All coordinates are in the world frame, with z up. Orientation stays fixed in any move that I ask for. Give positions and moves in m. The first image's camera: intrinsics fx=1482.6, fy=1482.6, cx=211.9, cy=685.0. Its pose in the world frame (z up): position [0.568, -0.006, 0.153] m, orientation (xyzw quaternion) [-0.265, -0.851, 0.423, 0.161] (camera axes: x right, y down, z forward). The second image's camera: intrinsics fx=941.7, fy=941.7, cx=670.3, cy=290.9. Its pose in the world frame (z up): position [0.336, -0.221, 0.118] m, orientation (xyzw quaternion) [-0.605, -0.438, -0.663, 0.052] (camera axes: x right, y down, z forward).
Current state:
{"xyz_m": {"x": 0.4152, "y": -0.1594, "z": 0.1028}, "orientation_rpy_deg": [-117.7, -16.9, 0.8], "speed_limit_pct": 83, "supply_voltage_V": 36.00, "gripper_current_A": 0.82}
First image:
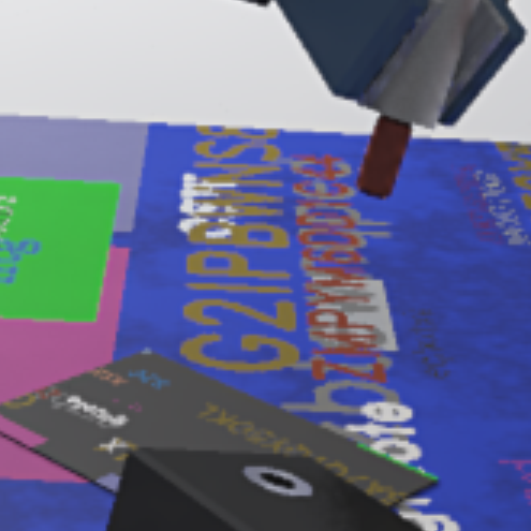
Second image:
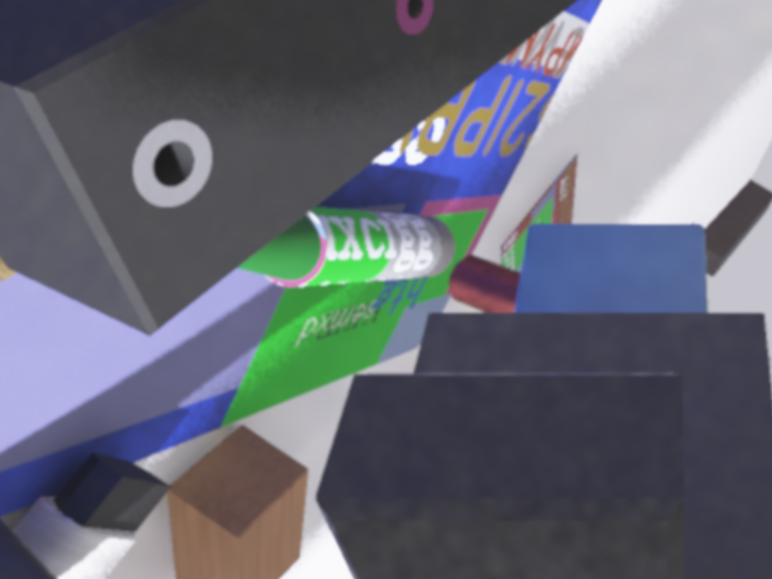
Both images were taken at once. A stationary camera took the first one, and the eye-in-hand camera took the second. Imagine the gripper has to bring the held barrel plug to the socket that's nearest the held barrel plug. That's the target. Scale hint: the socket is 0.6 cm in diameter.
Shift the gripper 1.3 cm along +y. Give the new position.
{"x": 0.4152, "y": -0.1464, "z": 0.1028}
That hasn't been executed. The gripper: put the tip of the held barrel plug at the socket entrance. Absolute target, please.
{"x": 0.4282, "y": -0.1593, "z": 0.0601}
